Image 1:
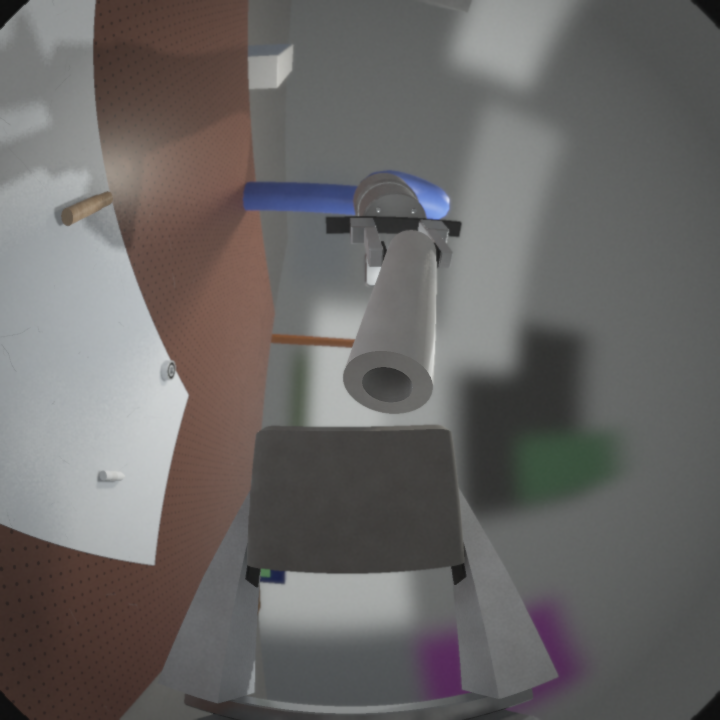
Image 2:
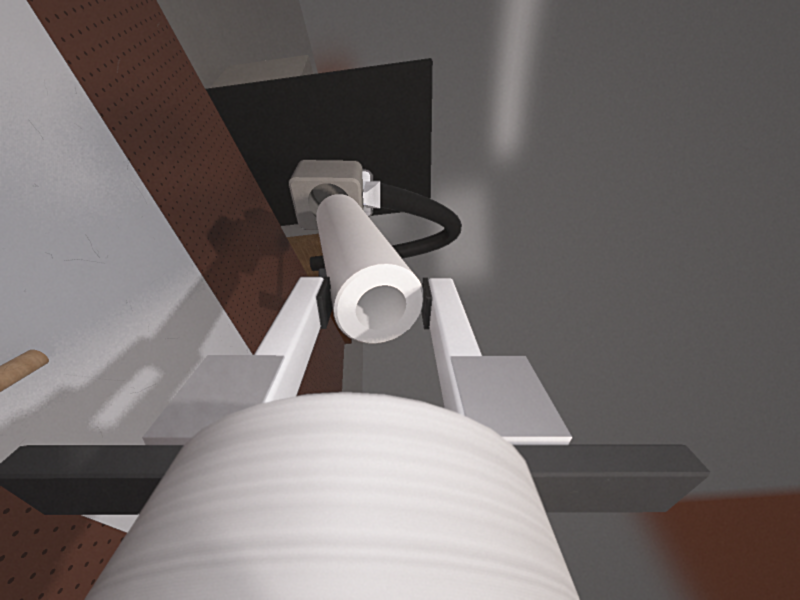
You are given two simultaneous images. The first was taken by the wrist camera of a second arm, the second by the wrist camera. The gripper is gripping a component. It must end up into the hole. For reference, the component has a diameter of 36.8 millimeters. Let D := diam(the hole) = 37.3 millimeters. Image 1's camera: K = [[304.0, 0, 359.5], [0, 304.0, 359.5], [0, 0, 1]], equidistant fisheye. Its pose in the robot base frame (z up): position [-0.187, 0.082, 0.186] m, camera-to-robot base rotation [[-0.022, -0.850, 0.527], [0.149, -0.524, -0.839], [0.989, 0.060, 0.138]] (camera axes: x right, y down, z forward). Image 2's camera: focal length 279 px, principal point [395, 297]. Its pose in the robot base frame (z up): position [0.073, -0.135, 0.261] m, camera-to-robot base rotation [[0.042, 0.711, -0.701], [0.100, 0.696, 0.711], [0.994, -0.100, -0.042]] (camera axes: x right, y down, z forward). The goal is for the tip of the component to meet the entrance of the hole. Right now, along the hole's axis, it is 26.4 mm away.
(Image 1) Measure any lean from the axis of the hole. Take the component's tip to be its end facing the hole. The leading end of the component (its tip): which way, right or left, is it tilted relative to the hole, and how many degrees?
Left, 12°

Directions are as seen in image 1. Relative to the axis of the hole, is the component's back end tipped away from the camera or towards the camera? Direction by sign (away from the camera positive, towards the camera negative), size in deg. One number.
+16

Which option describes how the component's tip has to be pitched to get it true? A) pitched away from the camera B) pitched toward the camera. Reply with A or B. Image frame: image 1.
A
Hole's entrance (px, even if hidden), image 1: [360, 449]
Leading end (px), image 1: [387, 385]
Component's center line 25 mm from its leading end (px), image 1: [395, 346]
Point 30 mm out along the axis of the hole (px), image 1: [359, 376]
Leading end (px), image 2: [340, 218]
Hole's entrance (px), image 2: [329, 204]
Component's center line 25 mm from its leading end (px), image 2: [344, 226]
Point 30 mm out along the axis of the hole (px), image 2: [325, 222]
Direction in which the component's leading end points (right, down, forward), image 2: [-0.28, -0.49, 0.82]
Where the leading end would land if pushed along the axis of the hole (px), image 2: [342, 202]
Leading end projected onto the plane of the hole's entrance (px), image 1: [391, 449]

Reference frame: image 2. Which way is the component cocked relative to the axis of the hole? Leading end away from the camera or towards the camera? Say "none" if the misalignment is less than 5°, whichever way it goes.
Away

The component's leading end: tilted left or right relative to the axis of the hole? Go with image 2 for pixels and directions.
Left

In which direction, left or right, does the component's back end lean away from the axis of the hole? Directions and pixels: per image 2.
Right
